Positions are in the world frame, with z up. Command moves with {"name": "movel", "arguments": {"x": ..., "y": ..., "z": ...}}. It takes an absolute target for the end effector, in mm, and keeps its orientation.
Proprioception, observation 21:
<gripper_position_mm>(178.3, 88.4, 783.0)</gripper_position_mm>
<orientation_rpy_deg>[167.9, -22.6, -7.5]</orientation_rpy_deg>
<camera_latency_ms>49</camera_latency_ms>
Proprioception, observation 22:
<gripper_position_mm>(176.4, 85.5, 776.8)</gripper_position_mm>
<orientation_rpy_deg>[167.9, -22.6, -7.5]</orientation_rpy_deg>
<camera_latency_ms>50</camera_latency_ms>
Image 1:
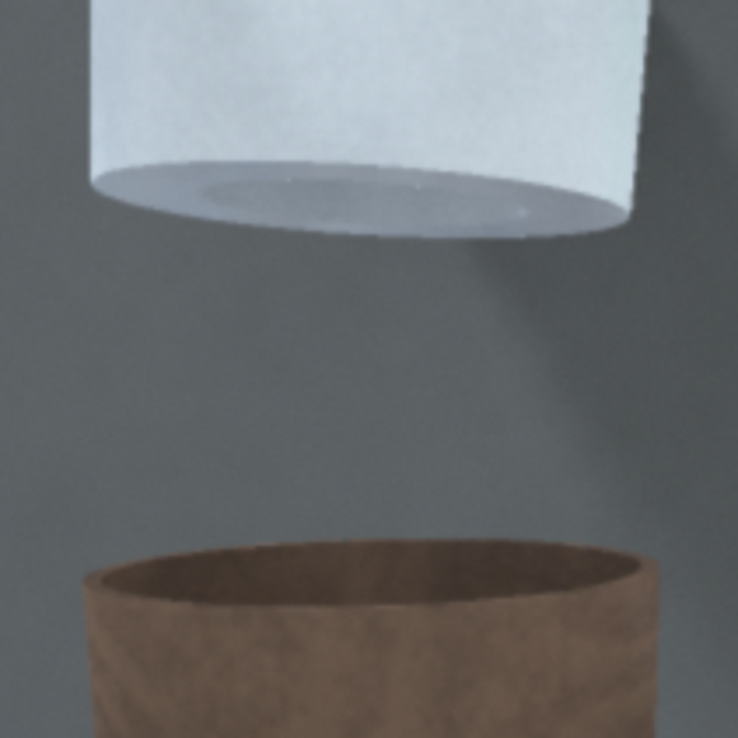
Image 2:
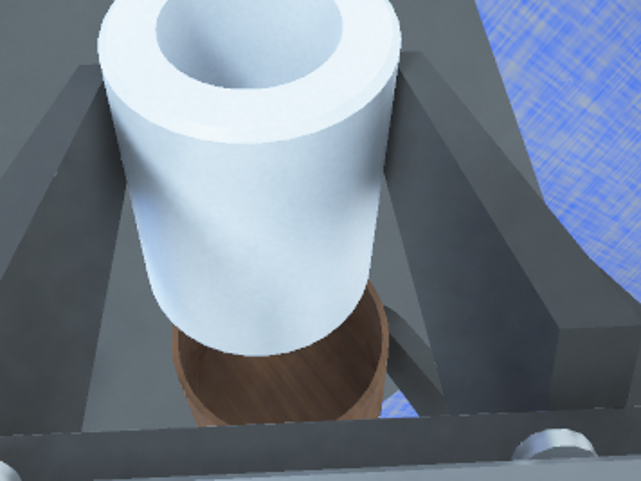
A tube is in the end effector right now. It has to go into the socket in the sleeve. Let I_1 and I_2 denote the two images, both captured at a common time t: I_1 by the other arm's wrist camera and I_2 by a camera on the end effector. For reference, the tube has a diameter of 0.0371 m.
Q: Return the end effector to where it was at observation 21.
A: {"name": "movel", "arguments": {"x": 178.3, "y": 88.4, "z": 783.0}}
